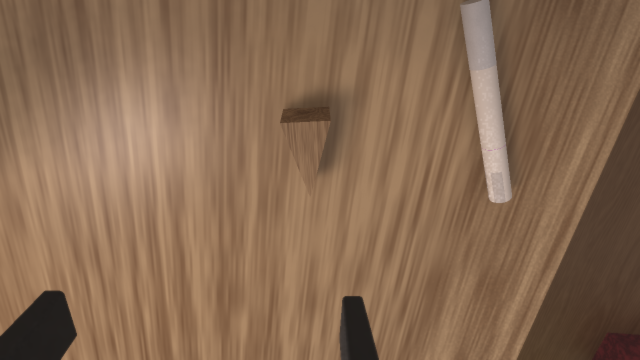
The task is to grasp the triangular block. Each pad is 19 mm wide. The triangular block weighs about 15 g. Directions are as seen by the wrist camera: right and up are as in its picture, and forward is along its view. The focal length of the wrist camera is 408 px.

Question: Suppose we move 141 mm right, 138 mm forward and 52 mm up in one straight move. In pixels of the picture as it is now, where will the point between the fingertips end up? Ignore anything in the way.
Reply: (482, 166)

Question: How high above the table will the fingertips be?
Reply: 31 mm

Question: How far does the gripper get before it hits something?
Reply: All the way

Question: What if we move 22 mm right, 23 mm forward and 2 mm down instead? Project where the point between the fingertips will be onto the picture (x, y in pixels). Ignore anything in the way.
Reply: (283, 301)

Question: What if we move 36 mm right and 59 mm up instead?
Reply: (323, 128)

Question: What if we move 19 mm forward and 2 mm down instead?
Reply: (221, 306)
